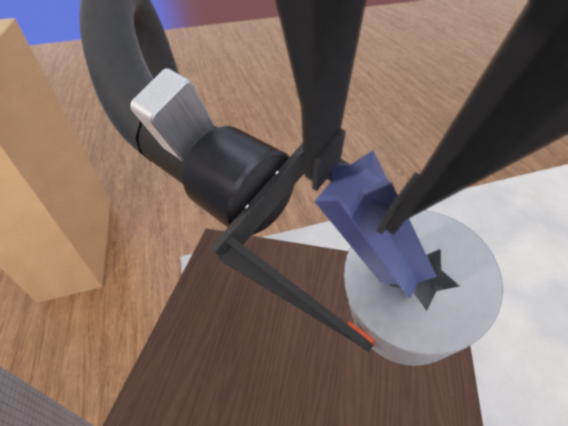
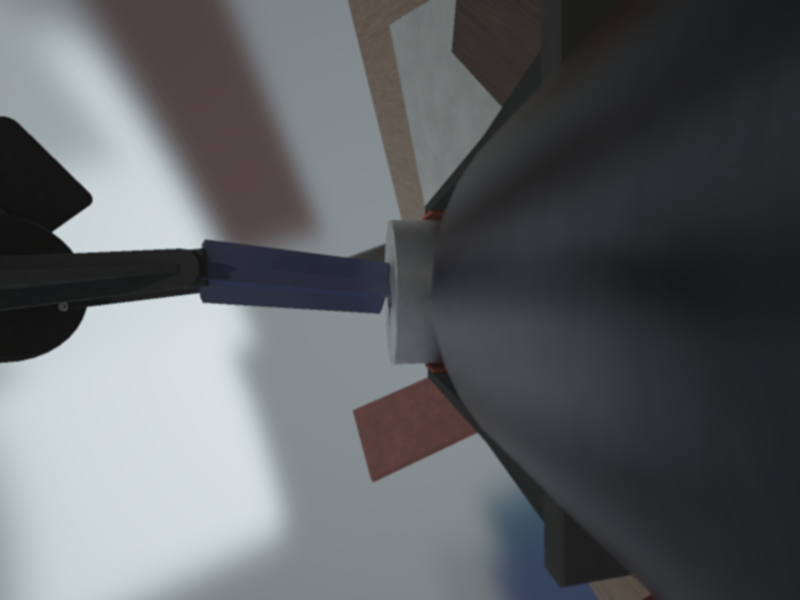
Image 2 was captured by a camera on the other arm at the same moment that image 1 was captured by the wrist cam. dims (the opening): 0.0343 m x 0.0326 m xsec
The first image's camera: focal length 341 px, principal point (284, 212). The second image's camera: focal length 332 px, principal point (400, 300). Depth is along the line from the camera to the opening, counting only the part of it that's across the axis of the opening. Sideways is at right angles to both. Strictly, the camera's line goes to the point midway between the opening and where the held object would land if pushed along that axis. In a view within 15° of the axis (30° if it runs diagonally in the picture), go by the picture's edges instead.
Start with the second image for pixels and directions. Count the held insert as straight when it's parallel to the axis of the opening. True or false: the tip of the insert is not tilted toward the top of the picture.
True
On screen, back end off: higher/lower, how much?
Higher, 6°
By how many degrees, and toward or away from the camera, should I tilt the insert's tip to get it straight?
17 degrees, toward the camera.
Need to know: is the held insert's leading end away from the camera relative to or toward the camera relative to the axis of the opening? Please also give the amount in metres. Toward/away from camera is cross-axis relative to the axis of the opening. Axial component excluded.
Toward, 0.007 m
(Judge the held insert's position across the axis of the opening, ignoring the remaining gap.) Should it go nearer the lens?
No
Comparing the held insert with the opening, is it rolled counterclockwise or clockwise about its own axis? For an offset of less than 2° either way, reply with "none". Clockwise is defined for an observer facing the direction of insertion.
none
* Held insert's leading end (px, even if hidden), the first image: (407, 272)
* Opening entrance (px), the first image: (422, 275)
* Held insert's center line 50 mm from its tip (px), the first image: (378, 225)
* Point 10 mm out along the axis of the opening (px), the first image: (425, 269)
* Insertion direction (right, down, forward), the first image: [0.22, 0.45, 0.86]
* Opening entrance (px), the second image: (389, 294)
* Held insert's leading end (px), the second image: (383, 286)
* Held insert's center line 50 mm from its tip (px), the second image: (283, 276)
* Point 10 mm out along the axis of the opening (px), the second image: (370, 294)
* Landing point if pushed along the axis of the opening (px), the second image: (390, 286)
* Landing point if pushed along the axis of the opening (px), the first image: (406, 274)
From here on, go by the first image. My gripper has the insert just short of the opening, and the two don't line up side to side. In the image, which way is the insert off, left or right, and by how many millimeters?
Left, 7 mm
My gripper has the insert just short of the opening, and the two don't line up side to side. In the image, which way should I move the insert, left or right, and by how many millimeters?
Right, 7 mm
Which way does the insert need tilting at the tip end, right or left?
Left
